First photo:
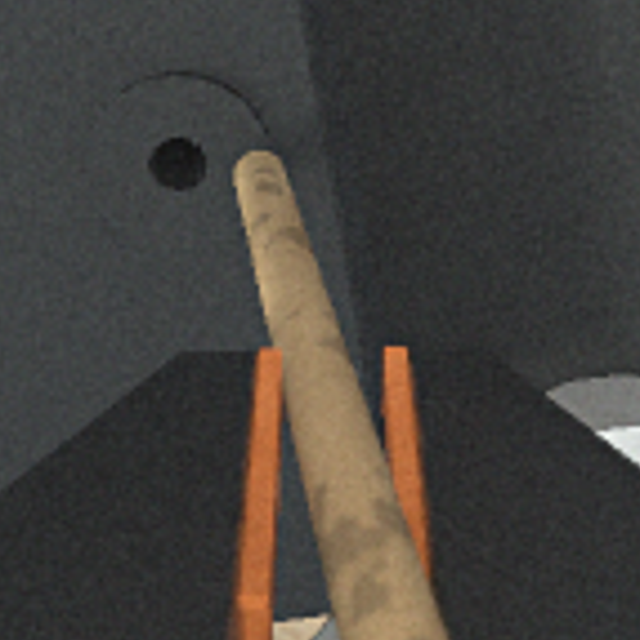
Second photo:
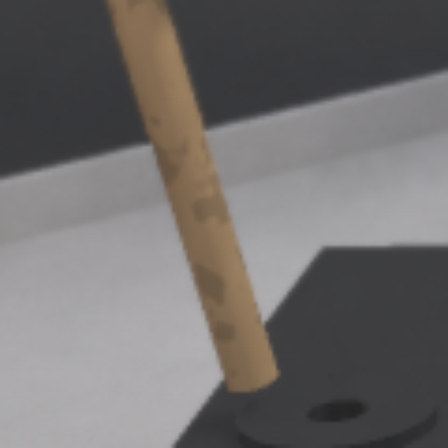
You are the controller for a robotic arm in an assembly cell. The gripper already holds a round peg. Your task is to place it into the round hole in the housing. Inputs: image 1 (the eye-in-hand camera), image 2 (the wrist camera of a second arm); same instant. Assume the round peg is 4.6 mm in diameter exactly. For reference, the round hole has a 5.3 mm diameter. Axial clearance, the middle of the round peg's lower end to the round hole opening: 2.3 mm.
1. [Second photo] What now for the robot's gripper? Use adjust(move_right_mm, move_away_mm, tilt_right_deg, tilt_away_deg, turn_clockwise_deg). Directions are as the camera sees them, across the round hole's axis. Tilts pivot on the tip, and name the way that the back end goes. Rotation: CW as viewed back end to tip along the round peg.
adjust(6.9, -3.3, 10, 0, 0)

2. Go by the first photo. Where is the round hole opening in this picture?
(178, 165)

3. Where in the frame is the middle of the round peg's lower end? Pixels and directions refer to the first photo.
(259, 174)

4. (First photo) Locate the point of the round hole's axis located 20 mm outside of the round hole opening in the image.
(148, 263)

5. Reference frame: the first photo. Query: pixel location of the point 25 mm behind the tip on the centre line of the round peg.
(290, 281)

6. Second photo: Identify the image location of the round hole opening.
(336, 409)

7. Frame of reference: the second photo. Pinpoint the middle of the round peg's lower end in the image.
(252, 381)

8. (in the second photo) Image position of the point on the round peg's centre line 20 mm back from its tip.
(187, 168)

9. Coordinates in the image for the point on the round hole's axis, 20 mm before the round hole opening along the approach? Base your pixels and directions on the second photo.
(313, 188)

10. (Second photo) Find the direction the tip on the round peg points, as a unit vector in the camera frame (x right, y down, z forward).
[0.24, 0.92, 0.30]

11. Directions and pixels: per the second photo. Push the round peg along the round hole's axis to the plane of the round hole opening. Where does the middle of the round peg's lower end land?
(255, 406)

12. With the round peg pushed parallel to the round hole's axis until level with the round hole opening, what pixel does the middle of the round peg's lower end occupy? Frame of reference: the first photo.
(260, 164)

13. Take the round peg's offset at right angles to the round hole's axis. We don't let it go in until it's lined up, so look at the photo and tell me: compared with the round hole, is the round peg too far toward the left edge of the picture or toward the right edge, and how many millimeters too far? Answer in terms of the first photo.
Toward the right edge, 7.4 mm

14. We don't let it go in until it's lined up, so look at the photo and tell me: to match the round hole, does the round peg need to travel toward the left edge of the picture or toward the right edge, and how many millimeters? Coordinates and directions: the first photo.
Toward the left edge, 7.4 mm
